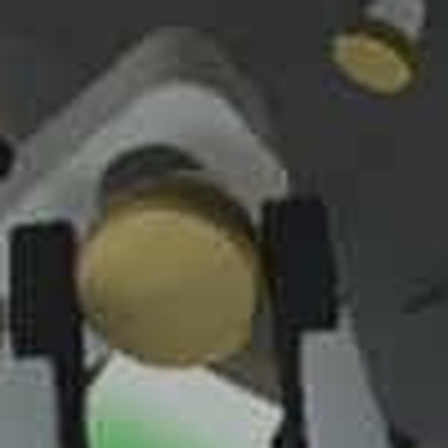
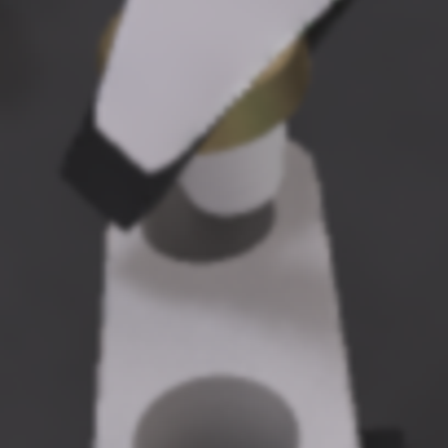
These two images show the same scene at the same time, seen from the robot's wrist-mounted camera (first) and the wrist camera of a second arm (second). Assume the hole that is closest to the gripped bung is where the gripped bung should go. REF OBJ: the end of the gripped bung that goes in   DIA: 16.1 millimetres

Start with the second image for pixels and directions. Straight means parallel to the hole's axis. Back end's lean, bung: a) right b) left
b
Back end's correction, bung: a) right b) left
a
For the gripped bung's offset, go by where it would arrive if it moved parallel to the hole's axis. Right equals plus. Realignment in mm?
-3.8 mm
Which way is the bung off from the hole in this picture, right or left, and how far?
Right, 3.8 mm
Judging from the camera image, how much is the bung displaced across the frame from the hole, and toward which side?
3.8 mm toward the right
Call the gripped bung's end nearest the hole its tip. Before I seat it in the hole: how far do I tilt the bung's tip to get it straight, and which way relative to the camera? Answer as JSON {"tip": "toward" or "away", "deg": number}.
{"tip": "toward", "deg": 7}
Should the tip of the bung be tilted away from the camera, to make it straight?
No
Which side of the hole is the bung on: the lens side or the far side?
the far side
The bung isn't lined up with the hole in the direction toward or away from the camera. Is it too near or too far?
Too far
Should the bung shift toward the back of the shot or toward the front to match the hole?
Toward the front
